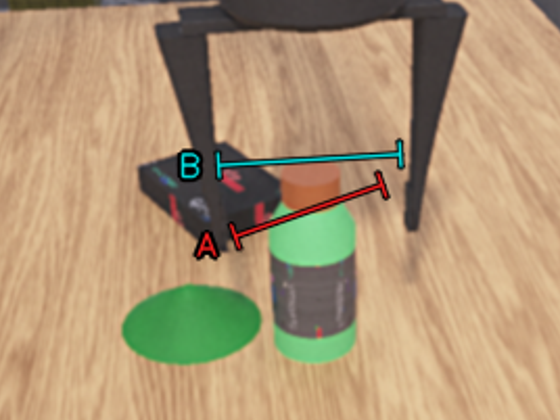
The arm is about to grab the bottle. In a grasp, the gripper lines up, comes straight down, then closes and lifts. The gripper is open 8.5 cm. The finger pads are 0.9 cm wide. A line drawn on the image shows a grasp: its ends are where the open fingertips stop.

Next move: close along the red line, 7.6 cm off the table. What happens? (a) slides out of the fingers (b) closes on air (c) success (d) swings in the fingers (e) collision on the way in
c
